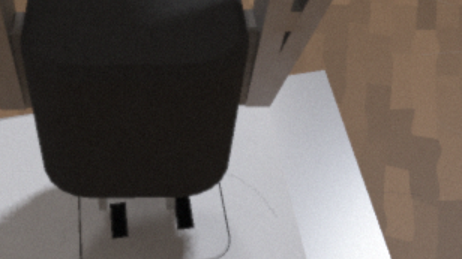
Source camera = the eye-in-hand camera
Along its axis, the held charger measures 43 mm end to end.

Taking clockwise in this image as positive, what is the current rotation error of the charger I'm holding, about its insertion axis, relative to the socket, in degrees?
+4°
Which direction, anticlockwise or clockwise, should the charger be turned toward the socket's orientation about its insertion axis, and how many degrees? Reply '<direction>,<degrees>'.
anticlockwise,4
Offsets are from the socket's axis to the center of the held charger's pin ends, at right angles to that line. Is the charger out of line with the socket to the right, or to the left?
left
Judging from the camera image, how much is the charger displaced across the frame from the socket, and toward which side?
2.0 mm toward the left
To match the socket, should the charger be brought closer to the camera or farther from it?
Closer
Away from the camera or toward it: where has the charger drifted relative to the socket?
Away from it
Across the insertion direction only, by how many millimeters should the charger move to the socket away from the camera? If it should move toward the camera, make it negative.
-2.7 mm
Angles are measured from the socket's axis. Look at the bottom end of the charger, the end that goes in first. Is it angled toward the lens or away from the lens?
toward
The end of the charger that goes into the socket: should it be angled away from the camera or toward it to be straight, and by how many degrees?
Away from the camera, 4°
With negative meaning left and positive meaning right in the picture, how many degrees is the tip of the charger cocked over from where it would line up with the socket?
-8°
